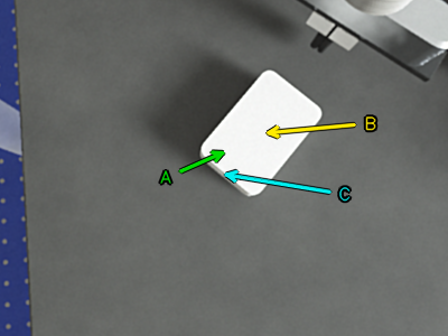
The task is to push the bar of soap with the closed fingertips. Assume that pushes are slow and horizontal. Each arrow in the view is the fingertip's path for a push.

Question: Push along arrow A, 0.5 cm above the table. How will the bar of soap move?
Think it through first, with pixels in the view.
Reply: The push goes from [180, 171] to [222, 152].
In the view, it goes mostly right.
The center of mass is at [258, 134].
The push's line passes through the center of mass.
Pushing right, through the center of mass, slides it with almost no turn.
Answer: It slides along with almost no turn.
